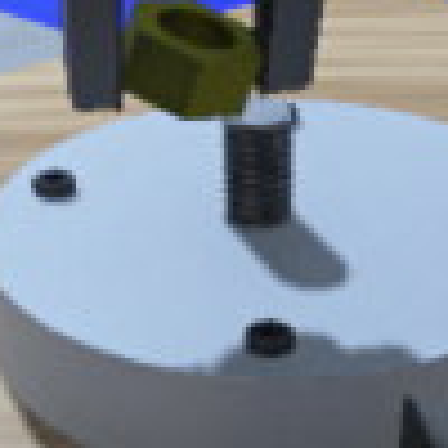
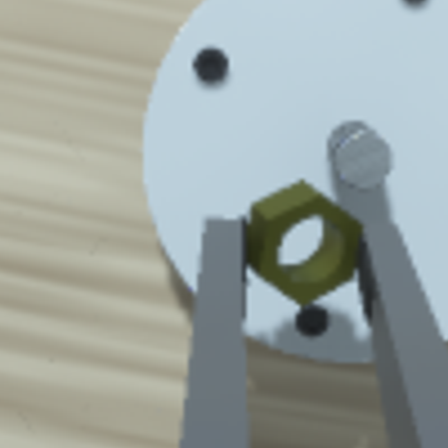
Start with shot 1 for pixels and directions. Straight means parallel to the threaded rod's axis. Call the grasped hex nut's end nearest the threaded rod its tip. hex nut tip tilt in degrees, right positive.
-18

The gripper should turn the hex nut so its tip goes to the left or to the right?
So the tip goes to the right.

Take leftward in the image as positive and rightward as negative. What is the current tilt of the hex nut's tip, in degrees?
18°

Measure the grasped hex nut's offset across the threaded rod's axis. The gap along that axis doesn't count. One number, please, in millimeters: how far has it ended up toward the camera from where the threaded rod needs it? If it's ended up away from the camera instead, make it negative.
+13 mm

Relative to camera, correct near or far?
Far

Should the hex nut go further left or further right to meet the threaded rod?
right
